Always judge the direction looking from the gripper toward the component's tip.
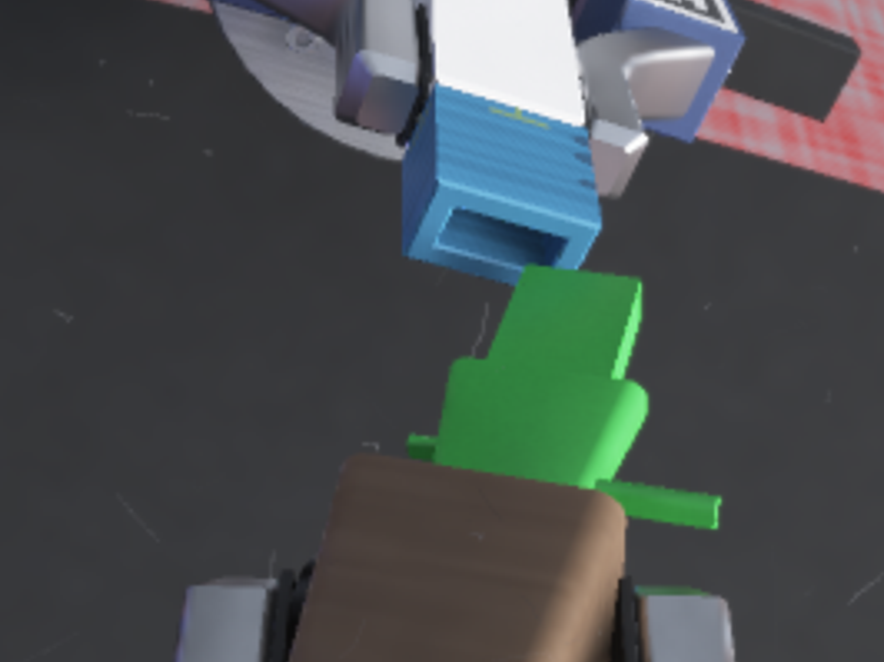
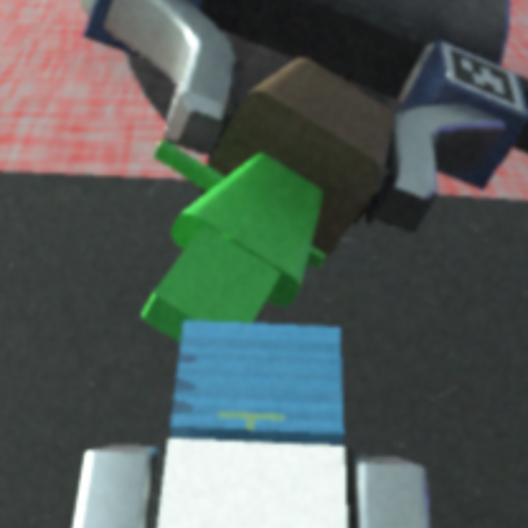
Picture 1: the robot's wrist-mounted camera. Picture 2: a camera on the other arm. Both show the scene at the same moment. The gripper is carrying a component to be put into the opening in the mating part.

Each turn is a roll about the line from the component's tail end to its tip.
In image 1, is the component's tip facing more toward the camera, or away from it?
away
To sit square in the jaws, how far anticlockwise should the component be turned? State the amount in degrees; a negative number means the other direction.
-4
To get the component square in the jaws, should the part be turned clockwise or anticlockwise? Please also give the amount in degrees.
clockwise, 4 degrees
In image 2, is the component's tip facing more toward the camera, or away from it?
toward
